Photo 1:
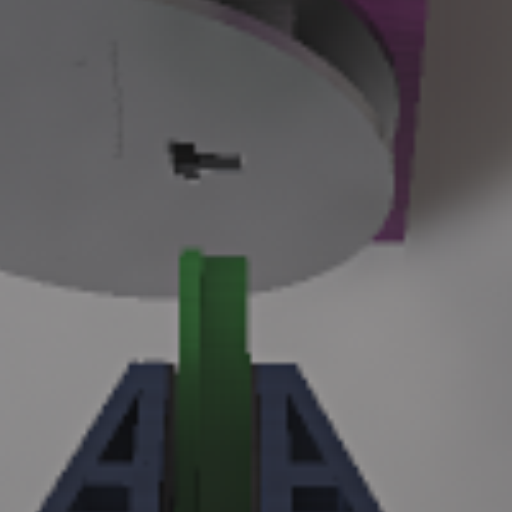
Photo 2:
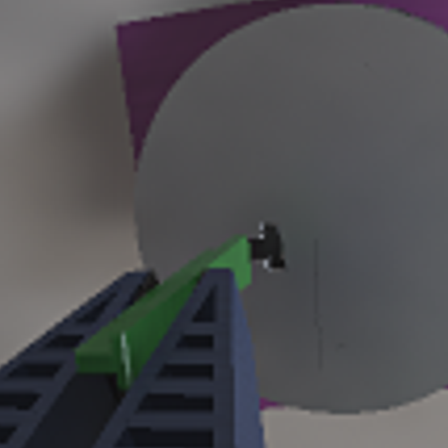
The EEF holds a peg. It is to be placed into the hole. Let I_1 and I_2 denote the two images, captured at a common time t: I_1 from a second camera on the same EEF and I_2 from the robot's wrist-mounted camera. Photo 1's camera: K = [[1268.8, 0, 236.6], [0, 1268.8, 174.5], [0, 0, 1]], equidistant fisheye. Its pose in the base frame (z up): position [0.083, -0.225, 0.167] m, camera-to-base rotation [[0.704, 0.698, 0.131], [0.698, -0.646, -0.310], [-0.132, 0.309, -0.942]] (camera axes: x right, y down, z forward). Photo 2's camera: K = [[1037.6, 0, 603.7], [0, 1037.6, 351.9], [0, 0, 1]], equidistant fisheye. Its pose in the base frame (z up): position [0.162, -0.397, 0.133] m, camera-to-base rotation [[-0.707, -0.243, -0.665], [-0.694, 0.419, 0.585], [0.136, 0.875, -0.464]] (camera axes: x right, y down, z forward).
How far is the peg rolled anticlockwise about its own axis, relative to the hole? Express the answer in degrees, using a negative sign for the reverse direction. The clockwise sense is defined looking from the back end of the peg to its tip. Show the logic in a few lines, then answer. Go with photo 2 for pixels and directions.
Across its tip, its midline runs from [226, 237] to [230, 277]
Matched to the hole, that would run from [225, 237] to [232, 277]
So it's rolled about 4° clockwise
Answer: -4
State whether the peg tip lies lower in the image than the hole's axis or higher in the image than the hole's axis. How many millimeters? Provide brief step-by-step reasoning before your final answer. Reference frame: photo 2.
Tip at [228, 257], hole at [258, 249]
Gap along the axis ≈ 10.9 mm
Pushed straight in, it lands at [243, 240]
Its miss has a component of 9.8 px toward the top of the picture
Scale that way ≈ 5.98 px/mm
Offset = 9.8 / 5.98 = 1.6 mm
Answer: 1.6 mm higher
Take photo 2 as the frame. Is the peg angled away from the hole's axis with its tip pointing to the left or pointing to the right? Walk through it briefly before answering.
Tip at [228, 257]
30 mm back along its center line: [151, 321]
If it were straight, that would be at [176, 318]
The difference has a component of 25.5 px to the left
At about 7.32 px/mm, that's 25.5 / 7.32 = 3.5 mm
Its back end leans asin(3.5 / 30) = 7° that way, so its tip points to the right
Answer: Right
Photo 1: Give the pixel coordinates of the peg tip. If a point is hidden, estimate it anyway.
[215, 260]
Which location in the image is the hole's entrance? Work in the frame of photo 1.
[206, 163]
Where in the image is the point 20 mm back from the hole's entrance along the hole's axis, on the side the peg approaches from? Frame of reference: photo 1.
[181, 330]
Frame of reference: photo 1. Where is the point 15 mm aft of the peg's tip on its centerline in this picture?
[214, 392]
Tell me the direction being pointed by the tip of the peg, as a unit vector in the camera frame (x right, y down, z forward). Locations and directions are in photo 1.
[0.00, -0.86, 0.50]
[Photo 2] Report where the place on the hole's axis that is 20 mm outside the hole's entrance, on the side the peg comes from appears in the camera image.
[231, 283]
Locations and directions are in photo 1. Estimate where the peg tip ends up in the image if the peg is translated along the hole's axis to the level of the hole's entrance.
[227, 173]
